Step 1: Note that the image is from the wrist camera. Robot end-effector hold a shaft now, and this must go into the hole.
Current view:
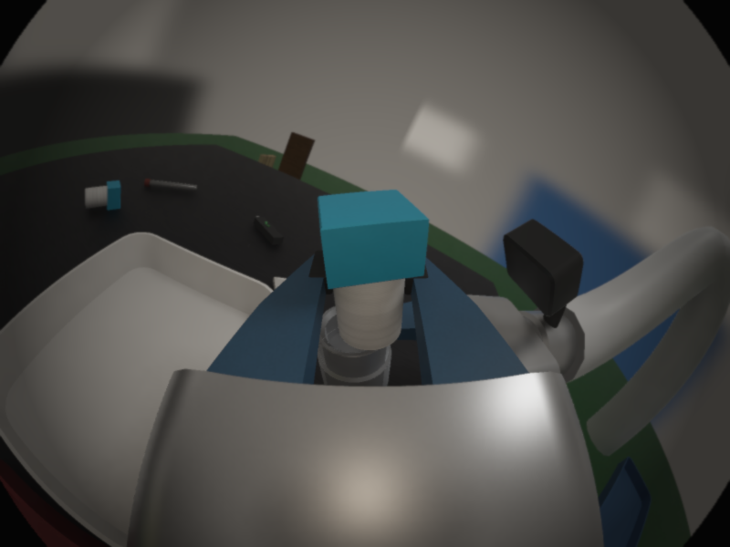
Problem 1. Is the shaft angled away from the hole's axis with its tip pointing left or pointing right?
right
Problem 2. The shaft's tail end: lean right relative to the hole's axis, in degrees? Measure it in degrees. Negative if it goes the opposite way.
-2
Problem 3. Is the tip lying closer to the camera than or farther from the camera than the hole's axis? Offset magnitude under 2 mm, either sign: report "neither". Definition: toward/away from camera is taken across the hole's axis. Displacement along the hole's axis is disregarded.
closer
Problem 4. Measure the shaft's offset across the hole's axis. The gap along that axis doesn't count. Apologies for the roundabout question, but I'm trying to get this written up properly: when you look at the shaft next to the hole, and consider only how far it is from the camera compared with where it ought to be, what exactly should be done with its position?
Move it farther from the camera
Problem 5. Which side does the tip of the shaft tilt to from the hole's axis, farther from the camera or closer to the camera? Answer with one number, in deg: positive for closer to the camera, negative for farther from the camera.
1
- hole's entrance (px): [353, 326]
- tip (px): [369, 326]
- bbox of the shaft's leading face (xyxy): [338, 305, 401, 350]
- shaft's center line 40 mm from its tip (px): [367, 234]
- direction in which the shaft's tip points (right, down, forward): [0.03, 0.83, 0.56]
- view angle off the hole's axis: 43 degrees
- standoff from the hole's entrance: 7.3 mm
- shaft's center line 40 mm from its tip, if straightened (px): [371, 235]
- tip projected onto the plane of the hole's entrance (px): [369, 337]
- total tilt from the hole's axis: 2 degrees
